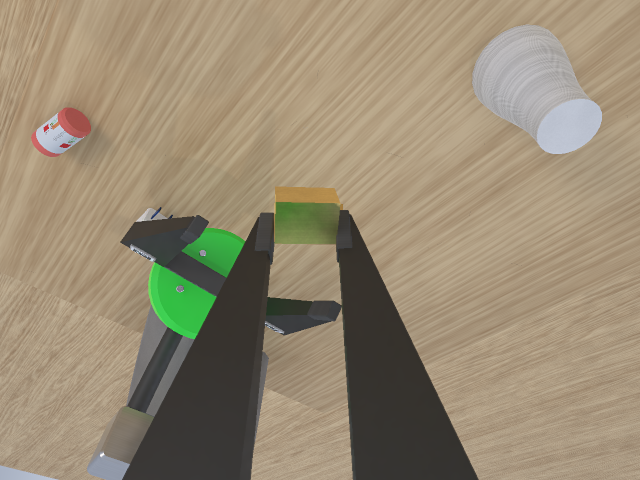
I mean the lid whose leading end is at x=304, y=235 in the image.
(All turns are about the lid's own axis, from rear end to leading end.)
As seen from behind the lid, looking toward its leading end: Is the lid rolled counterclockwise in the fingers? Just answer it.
Yes

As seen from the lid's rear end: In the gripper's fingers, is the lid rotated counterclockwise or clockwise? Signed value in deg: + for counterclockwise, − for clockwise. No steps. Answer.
5.9
